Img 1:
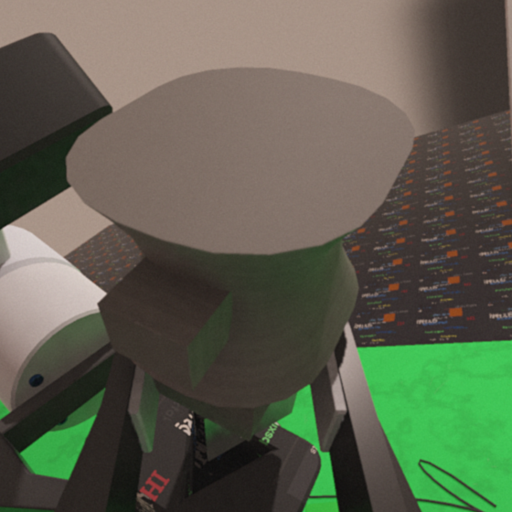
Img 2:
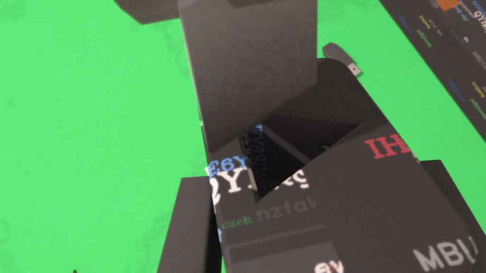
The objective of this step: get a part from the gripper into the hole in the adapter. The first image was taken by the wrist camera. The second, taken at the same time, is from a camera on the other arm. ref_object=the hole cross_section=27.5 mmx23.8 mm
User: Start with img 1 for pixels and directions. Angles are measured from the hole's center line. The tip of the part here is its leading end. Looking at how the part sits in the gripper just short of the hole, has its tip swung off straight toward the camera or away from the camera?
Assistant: Its tip has swung 2° away from the camera.

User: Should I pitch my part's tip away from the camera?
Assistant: No.

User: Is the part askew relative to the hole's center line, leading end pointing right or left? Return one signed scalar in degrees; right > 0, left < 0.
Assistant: 0

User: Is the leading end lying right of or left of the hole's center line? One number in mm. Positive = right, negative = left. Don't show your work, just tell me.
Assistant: 5.7

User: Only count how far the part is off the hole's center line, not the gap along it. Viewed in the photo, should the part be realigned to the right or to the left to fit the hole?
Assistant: Left

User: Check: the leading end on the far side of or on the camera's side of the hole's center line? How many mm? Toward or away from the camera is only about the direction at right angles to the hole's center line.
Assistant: 5.5 mm to the far side

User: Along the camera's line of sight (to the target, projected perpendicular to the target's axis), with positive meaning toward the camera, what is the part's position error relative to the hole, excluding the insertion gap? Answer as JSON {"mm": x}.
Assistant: {"mm": -5.5}

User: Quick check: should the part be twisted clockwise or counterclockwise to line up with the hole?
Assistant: clockwise

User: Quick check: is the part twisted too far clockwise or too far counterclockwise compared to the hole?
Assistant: counterclockwise
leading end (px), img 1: (236, 415)
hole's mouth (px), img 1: (216, 447)
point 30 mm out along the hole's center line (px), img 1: (213, 391)
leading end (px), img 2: (239, 104)
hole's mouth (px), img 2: (283, 136)
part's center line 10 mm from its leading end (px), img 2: (233, 56)
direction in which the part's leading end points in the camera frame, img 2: [0.10, 0.78, 0.62]
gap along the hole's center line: 8.6 mm
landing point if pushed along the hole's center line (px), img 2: (244, 138)
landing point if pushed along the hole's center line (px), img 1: (236, 429)

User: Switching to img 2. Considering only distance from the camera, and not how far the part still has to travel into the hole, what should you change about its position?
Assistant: Move it closer to the camera
